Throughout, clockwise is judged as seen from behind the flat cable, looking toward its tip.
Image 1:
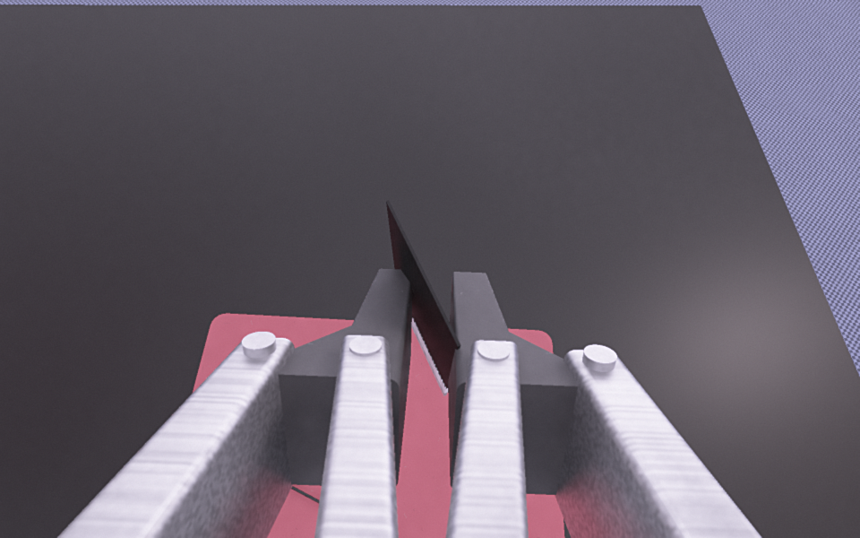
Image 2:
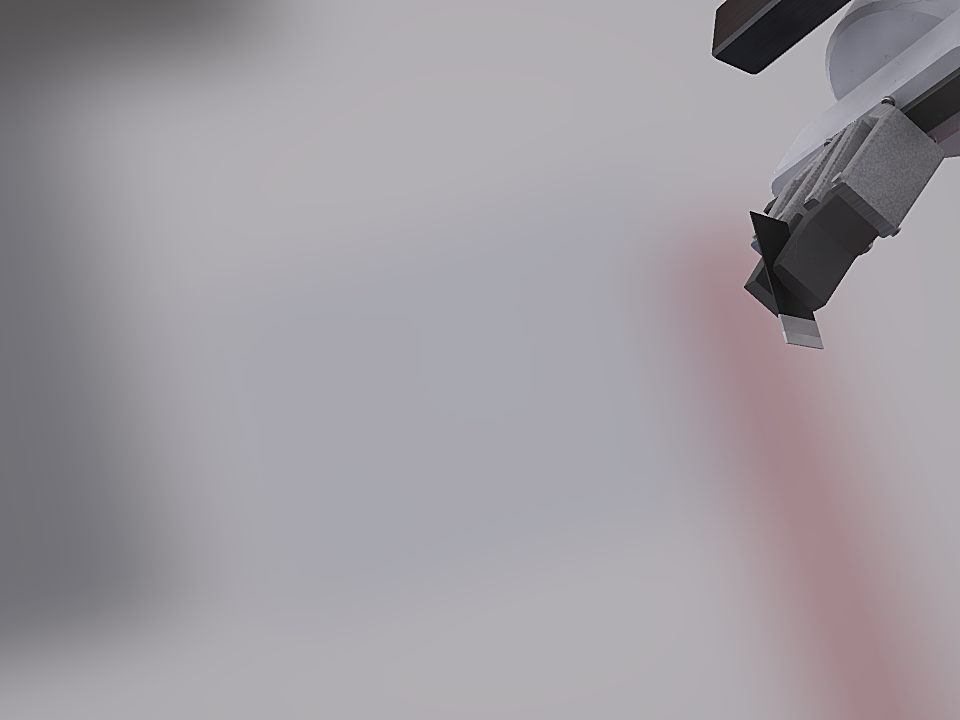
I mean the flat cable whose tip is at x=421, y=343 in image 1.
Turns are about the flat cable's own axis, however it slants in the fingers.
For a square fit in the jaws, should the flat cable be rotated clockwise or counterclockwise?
clockwise
